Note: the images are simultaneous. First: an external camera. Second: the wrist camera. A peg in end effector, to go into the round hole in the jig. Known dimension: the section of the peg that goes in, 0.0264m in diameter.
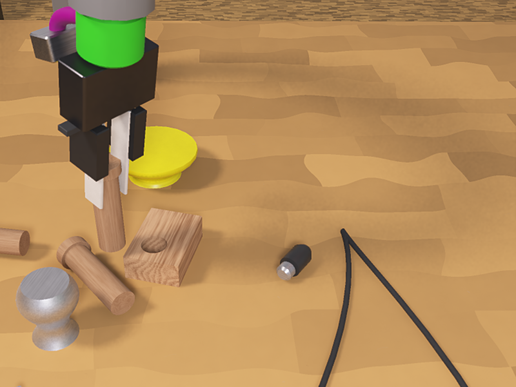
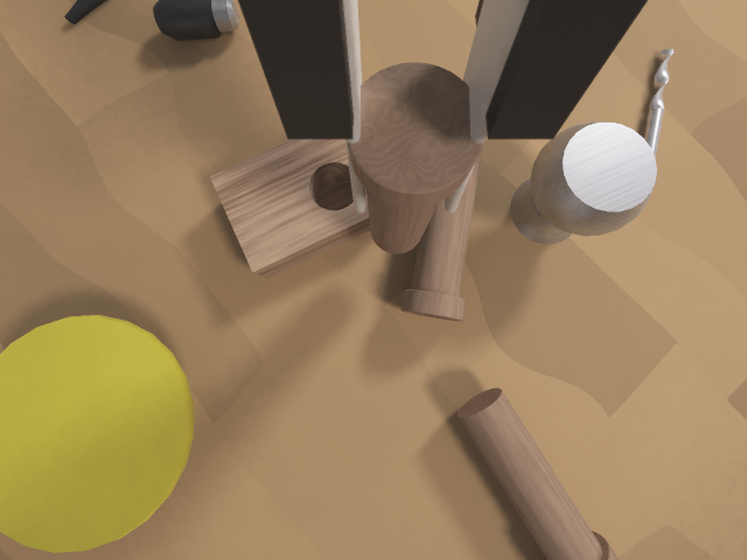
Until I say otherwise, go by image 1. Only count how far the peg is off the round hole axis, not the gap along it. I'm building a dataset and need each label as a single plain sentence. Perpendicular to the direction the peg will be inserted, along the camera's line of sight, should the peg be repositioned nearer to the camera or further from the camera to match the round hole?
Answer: It should be repositioned further from the camera.
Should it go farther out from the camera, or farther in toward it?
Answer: Farther out from the camera, 1 mm.
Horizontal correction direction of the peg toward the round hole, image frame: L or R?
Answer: R
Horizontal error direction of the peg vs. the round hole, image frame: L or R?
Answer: L
